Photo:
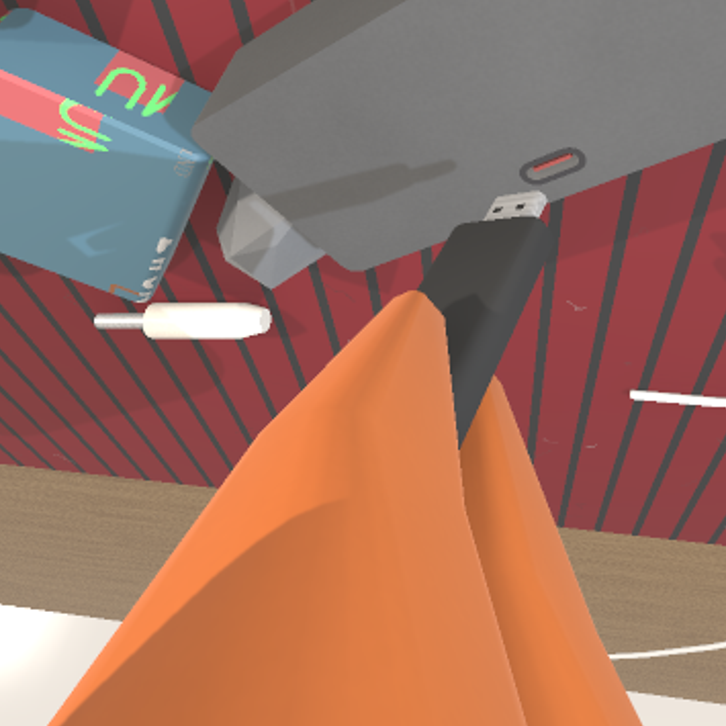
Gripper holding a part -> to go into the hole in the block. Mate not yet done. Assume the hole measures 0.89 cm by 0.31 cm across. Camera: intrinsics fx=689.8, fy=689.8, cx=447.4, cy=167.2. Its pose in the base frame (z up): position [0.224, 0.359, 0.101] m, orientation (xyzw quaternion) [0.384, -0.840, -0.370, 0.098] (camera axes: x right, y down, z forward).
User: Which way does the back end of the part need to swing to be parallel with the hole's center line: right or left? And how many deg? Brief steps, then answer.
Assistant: Tip at (521, 199)
20 mm back along its center line: (463, 307)
If it were straight, that would be at (513, 321)
The difference has a component of 50.5 px left
At about 8.35 px/mm, that's 50.5 / 8.35 = 6.0 mm
Its back end leans asin(6.0 / 20) = 17° that way, so its tip points right
So: Right, 17°
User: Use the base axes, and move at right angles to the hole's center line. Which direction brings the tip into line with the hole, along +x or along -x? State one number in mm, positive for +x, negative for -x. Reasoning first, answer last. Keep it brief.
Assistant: Move right ≈ 4.4 mm, along [-0.64, -0.77, 0.00]
Move to the far side ≈ 5.8 mm, along [-0.77, 0.64, 0.00]
x: 4.4 × -0.64 + 5.8 × -0.77 = -7.3 mm
So: -7.3
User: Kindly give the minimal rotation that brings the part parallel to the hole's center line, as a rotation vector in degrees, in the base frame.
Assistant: [12, -14, 0]
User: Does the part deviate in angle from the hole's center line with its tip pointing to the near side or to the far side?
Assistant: Far side
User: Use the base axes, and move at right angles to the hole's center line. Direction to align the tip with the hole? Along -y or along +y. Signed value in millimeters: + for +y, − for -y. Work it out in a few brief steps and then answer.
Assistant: Move right ≈ 4.4 mm, along [-0.64, -0.77, 0.00]
Move to the far side ≈ 5.8 mm, along [-0.77, 0.64, 0.00]
y: 4.4 × -0.77 + 5.8 × 0.64 = 0.3 mm
So: 0.3
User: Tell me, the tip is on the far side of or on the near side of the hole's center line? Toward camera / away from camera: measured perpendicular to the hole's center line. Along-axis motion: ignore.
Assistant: Near side
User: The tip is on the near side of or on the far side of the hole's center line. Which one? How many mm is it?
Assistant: Near side, 5.8 mm
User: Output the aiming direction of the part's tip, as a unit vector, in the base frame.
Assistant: [-0.23, -0.20, -0.95]
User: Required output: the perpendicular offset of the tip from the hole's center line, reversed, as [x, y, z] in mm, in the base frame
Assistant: [-7.3, 0.4, 0.0]
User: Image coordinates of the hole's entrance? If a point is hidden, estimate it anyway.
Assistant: (552, 166)
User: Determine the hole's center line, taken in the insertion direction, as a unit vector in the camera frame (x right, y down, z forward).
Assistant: [0.12, -0.70, 0.71]
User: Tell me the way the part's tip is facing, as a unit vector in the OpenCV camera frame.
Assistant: [0.42, -0.62, 0.67]
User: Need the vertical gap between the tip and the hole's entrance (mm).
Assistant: 12.8 mm
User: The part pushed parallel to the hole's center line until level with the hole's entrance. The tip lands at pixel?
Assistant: (524, 138)
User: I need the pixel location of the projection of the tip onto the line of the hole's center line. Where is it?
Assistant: (551, 228)
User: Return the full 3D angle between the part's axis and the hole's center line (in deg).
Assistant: 18°
